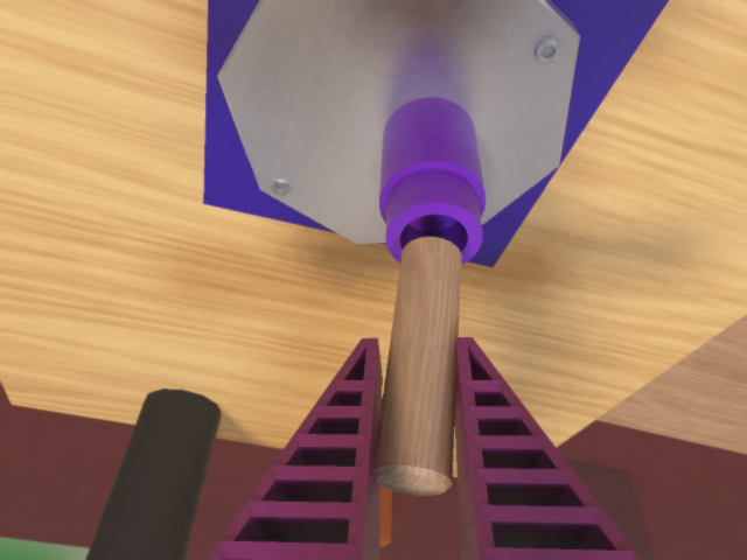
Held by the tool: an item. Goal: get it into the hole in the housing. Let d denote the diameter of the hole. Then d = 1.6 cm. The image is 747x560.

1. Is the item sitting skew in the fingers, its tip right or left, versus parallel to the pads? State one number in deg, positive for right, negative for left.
6
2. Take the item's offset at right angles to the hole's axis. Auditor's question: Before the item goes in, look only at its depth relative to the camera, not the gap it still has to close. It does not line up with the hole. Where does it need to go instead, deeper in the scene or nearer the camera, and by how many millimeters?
Deeper in the scene, 3.3 mm
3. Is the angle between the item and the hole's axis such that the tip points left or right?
right
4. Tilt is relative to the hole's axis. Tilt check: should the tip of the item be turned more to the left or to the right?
left
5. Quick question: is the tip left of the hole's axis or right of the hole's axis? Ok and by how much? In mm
left, 0.6 mm
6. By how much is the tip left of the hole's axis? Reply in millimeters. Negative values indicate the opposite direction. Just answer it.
0.6
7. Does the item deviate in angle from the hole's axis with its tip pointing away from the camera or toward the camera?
toward
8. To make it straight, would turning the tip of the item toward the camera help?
No
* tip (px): [431, 254]
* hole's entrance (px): [433, 239]
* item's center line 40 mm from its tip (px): [416, 428]
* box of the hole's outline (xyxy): [399, 214, 468, 262]
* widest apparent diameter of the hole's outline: 68 px
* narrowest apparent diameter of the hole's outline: 48 px
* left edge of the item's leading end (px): [406, 253]
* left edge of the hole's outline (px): [399, 241]
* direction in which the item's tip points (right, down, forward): [0.13, -0.78, 0.61]
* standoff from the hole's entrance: 7.8 mm
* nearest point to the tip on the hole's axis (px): [434, 264]
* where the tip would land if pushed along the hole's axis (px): [430, 229]
